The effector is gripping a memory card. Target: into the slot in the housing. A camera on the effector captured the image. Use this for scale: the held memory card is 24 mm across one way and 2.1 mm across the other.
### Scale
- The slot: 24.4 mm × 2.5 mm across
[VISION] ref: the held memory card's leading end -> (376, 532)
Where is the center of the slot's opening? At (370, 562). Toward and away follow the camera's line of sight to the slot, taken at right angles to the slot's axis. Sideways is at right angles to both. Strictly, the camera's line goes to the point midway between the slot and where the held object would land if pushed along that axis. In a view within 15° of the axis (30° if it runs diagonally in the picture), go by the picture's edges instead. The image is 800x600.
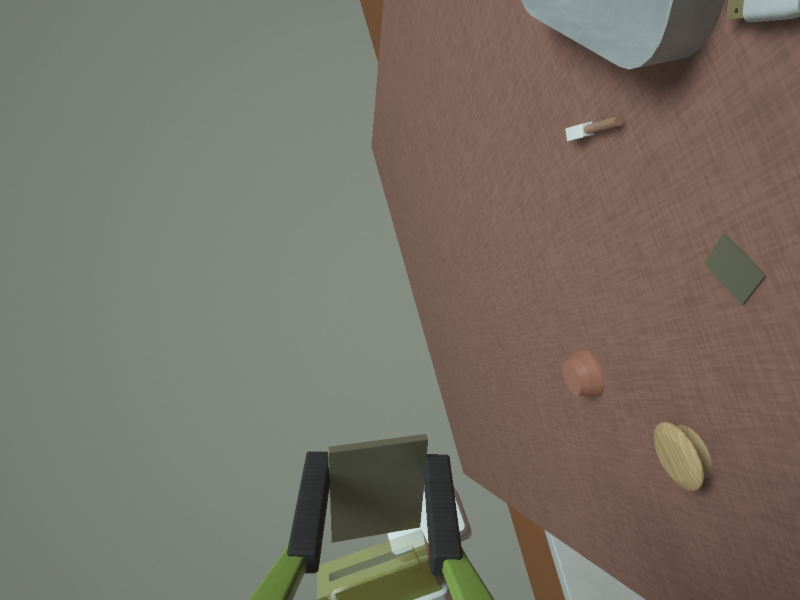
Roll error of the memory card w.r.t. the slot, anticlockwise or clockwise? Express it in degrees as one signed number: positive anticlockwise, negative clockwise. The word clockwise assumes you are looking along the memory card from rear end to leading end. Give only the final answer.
5

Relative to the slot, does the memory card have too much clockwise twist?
No.

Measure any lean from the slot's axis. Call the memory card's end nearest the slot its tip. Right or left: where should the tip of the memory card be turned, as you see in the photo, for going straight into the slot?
right

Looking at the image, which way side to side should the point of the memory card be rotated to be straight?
Right

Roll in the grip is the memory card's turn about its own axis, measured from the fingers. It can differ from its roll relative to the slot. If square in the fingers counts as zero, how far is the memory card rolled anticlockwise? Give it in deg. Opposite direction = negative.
12

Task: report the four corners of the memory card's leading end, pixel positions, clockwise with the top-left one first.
(330, 536), (418, 521), (420, 528), (331, 543)

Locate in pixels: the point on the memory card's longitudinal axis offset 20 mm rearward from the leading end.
(377, 478)

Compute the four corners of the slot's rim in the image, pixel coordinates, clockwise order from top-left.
(329, 573), (411, 544), (413, 552), (329, 581)

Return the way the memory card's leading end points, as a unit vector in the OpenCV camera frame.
[-0.04, 0.88, 0.47]

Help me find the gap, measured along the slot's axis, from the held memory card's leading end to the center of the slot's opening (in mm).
9.2

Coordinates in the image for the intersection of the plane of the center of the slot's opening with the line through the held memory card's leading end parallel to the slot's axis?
(387, 553)

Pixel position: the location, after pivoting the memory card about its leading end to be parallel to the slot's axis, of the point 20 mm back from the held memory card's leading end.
(349, 482)
